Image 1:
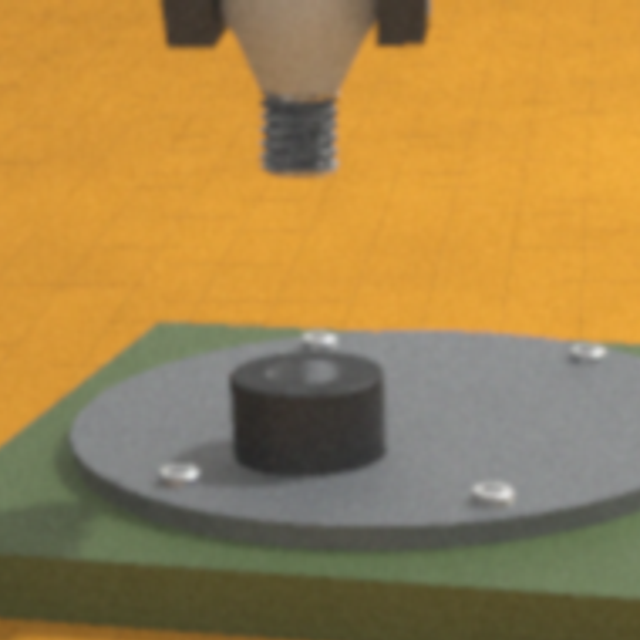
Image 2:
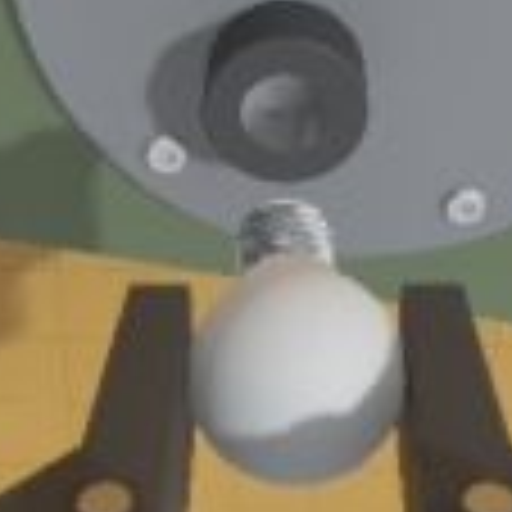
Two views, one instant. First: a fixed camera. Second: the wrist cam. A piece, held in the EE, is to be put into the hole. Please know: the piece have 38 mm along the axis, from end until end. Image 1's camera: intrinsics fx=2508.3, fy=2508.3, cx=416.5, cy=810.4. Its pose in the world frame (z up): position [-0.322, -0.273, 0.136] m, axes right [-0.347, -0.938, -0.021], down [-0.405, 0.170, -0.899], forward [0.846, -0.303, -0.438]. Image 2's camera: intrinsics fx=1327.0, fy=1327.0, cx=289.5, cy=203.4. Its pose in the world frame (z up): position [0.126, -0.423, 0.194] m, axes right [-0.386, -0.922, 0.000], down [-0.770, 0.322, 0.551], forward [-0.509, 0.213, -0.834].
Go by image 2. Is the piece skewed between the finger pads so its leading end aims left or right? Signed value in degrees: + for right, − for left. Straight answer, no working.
-3

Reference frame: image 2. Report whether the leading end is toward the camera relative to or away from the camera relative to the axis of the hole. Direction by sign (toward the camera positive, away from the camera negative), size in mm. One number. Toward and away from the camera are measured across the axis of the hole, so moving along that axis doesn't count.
0.1

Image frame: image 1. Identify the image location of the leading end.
[298, 170]

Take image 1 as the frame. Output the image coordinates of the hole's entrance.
[306, 371]

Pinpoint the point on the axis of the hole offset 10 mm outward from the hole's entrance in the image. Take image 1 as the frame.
[304, 308]

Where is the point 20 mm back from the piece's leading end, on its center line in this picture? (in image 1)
[299, 31]

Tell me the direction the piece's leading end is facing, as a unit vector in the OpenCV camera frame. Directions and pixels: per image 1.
[-0.03, 0.90, 0.44]

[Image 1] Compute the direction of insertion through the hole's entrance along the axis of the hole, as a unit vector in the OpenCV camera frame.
[0.02, 0.90, 0.44]

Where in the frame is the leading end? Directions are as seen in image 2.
[284, 236]

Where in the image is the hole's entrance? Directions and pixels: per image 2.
[285, 114]

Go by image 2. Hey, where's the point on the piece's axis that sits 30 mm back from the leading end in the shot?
[297, 397]

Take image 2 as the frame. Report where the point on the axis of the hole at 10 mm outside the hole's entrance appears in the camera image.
[285, 150]

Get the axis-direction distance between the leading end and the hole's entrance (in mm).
30.8 mm

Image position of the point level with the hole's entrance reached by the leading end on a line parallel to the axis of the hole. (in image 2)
[285, 113]

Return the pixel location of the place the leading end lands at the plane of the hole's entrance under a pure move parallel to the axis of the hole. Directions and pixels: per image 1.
[307, 371]

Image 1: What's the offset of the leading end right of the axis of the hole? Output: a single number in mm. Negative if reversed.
0.0
